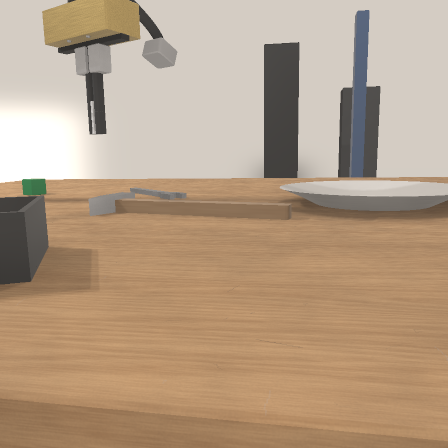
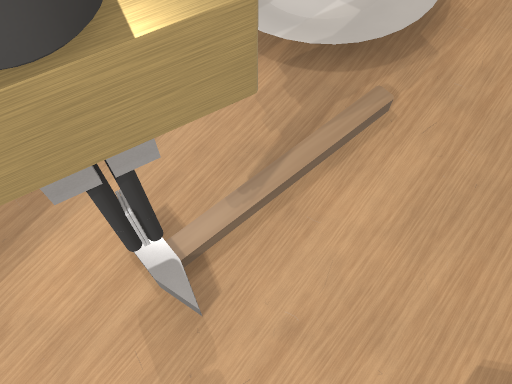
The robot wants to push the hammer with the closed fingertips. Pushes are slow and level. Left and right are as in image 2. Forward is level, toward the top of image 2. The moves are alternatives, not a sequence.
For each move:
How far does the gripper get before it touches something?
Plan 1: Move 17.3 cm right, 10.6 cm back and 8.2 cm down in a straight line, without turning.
About 20.8 cm
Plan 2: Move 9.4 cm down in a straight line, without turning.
About 7.9 cm
